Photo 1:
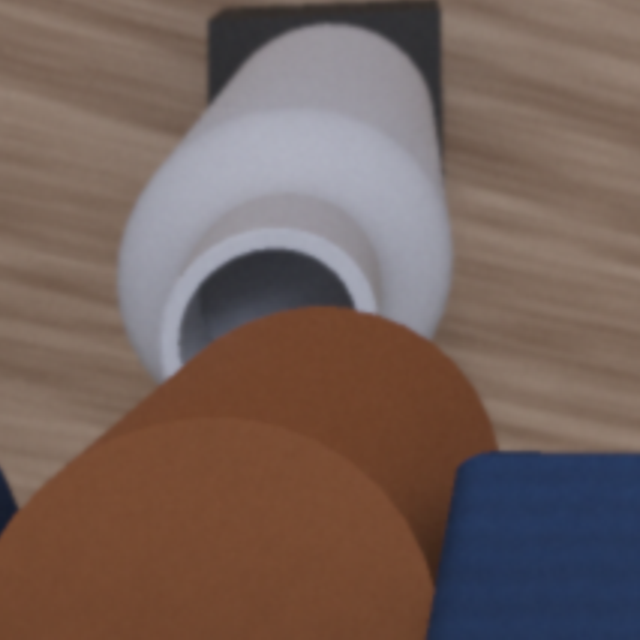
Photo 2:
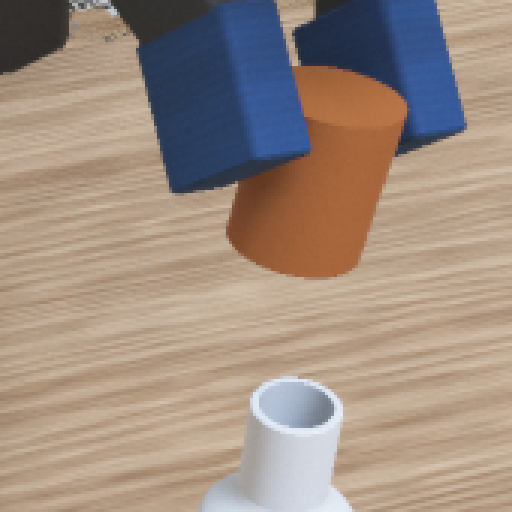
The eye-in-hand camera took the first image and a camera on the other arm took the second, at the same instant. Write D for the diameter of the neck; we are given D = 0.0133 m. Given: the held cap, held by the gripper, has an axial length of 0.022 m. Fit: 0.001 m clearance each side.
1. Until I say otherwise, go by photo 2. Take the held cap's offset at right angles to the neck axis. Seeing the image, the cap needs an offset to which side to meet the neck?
The right

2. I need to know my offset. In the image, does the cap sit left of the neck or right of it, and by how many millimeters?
Left of it, 4 mm

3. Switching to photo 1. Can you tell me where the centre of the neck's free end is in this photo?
(269, 335)

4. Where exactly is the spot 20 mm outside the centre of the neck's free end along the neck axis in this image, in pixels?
(246, 416)

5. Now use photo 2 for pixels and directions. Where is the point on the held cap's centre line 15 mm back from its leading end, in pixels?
(321, 147)

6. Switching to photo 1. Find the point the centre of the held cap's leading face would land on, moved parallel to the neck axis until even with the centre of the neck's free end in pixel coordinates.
(334, 361)

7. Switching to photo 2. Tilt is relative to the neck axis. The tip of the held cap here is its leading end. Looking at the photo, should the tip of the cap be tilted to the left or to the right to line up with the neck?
To the right.

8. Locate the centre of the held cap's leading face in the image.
(292, 245)

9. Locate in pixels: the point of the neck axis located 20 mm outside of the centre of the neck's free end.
(315, 292)

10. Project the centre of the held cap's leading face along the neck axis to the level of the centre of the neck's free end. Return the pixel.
(267, 407)

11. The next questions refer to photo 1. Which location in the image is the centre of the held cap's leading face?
(317, 492)

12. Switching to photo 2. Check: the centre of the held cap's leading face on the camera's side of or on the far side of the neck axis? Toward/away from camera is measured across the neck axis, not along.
Camera's side

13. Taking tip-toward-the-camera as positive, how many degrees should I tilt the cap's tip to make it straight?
-6 degrees

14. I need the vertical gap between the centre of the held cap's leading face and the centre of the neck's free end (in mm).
28

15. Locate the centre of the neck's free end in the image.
(296, 404)

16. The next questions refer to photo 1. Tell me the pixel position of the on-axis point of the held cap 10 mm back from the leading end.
(272, 556)

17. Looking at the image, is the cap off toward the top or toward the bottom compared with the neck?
It's off toward the bottom of the image.

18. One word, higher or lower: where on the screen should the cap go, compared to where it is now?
higher
